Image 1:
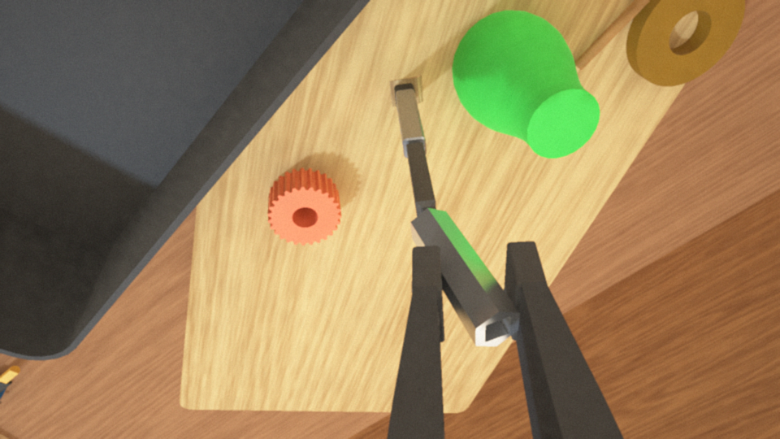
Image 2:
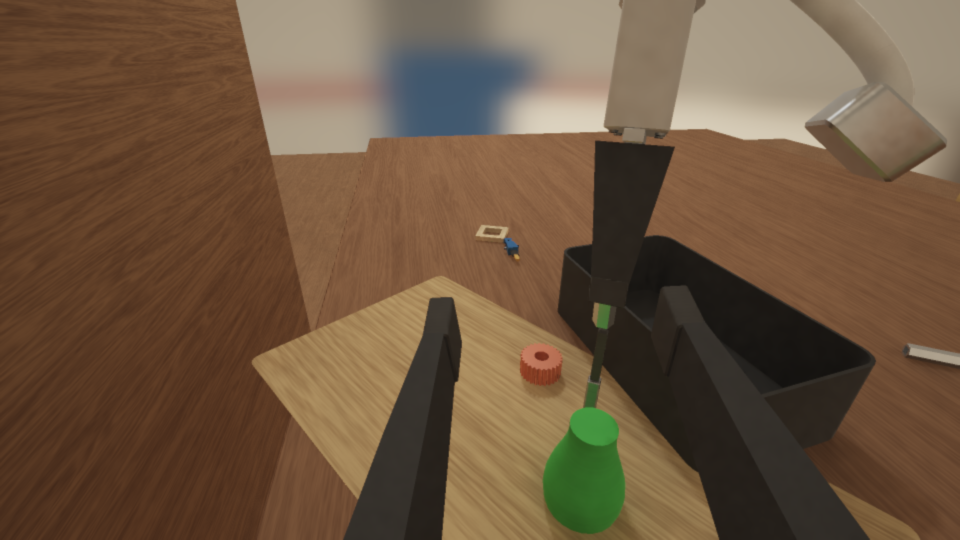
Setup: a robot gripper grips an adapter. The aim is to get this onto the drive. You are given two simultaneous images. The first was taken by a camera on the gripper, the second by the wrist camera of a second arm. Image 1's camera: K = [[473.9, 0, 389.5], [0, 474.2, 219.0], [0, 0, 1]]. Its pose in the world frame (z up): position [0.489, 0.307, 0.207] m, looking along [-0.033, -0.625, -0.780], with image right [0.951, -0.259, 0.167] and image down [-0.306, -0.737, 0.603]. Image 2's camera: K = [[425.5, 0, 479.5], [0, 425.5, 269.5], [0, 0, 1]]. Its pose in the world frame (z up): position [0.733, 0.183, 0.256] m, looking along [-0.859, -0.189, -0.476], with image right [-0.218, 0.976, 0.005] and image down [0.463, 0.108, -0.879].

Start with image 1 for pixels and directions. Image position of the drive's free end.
(426,211)
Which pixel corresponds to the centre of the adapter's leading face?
(428,224)
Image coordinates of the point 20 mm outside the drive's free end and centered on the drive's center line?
(434,254)
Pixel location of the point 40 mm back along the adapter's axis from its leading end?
(491,320)
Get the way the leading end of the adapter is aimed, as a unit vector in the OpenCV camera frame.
[-0.33, -0.58, 0.75]
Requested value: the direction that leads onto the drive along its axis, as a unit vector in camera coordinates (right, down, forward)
[-0.05, -0.62, 0.78]
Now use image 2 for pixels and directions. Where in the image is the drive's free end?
(603,329)
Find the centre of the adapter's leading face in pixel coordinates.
(602,322)
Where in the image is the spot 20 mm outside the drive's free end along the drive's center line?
(608,301)
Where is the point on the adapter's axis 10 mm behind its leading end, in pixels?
(604,310)
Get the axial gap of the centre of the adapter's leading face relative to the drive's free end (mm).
4.9 mm
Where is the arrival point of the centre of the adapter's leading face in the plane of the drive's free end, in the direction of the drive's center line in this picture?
(601,328)
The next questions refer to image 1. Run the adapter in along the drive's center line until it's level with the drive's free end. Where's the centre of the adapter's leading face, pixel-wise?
(426,214)
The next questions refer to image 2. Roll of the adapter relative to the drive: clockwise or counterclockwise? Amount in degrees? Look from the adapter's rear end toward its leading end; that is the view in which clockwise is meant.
counterclockwise, 0.1°
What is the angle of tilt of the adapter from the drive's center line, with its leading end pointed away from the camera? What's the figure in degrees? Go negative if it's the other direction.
15.9
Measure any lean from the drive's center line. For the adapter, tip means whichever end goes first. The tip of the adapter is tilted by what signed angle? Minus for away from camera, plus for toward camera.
-15.9°
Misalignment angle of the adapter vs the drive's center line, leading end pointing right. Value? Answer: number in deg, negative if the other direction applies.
1.6
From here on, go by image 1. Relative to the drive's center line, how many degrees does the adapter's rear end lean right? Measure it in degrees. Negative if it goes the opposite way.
15.8
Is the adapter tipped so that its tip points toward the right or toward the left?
Its tip points toward the left.
